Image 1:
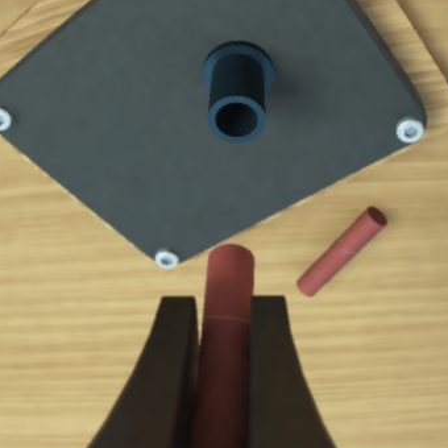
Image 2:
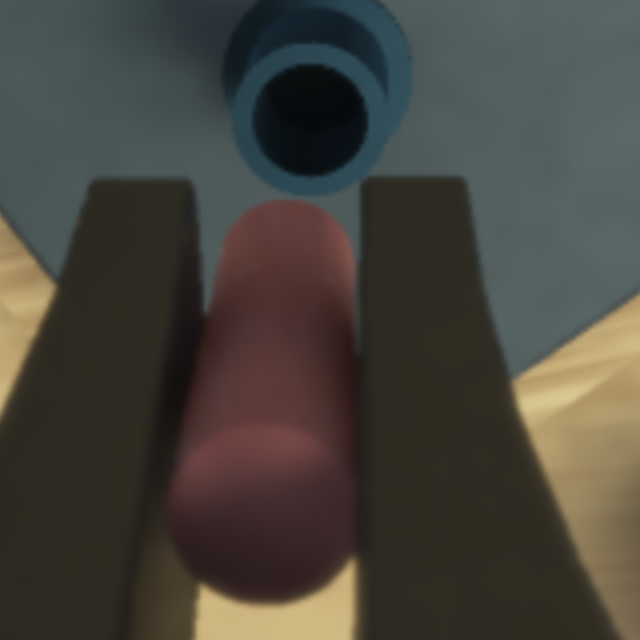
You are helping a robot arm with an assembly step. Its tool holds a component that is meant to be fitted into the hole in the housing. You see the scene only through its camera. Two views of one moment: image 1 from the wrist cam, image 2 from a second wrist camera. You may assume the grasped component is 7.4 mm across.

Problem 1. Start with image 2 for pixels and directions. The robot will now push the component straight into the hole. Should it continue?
Yes. It's lined up and straight, so slide it straight in.
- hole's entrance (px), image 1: (236, 120)
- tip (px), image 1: (231, 259)
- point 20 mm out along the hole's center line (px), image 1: (234, 185)
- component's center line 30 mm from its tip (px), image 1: (220, 431)
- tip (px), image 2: (286, 264)
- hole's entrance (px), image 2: (310, 120)
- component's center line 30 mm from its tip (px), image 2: (270, 453)
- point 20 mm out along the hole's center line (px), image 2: (299, 185)
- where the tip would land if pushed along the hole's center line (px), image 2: (310, 121)
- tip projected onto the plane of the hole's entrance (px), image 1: (236, 119)
